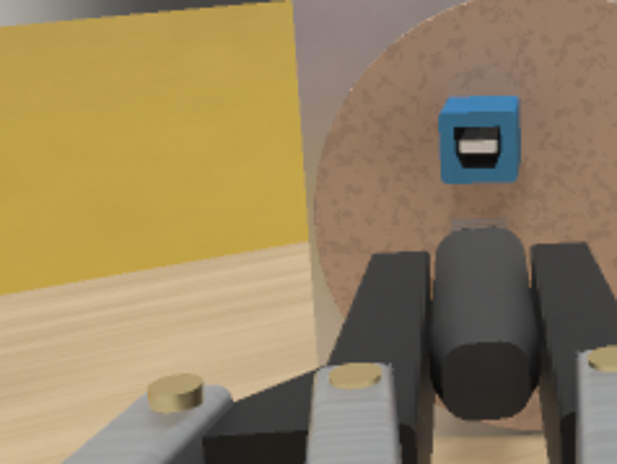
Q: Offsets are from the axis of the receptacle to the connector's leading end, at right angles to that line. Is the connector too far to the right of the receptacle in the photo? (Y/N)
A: Y

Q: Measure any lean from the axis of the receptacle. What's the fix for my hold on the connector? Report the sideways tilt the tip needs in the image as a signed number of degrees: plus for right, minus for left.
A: 5°

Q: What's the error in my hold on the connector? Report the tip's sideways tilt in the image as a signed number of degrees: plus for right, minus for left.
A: -5°

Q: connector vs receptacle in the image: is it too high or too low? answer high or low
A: low

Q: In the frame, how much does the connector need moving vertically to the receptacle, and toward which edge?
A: 4.0 mm, toward the top edge
